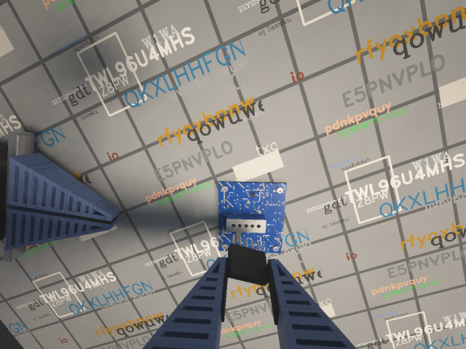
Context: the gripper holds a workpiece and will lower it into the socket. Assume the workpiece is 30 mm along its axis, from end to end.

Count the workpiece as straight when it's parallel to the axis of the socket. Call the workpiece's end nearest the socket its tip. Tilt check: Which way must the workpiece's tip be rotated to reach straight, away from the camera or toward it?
The tip must be rotated 21° away from the camera.

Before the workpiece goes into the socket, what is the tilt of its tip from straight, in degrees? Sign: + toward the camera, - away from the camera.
+21°

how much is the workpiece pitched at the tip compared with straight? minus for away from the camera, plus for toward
+21°

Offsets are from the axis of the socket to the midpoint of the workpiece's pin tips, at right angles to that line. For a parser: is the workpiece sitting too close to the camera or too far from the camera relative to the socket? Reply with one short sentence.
It is too far from the camera.

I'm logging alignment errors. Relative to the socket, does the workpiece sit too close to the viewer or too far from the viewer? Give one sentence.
It sits too far from the viewer.

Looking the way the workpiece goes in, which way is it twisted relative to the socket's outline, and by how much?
Clockwise, 24°

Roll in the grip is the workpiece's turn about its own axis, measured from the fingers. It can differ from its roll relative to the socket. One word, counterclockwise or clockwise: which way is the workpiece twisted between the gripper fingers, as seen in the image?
clockwise
